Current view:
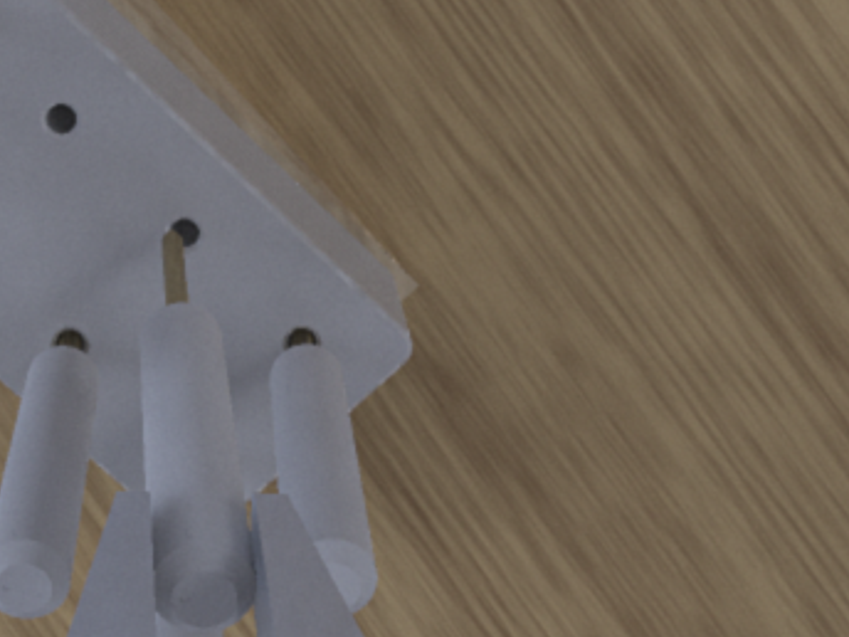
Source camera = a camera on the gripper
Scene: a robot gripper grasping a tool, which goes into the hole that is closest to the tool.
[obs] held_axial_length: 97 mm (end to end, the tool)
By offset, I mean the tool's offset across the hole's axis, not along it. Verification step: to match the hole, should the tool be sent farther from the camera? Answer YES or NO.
YES

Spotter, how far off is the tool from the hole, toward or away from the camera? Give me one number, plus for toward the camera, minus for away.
+1.0 mm

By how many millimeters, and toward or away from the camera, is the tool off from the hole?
1.0 mm toward the camera.

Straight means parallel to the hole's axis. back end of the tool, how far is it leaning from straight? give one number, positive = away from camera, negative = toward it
+2°

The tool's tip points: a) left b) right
a

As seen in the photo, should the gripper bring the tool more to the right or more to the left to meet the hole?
It should bring it more to the right.
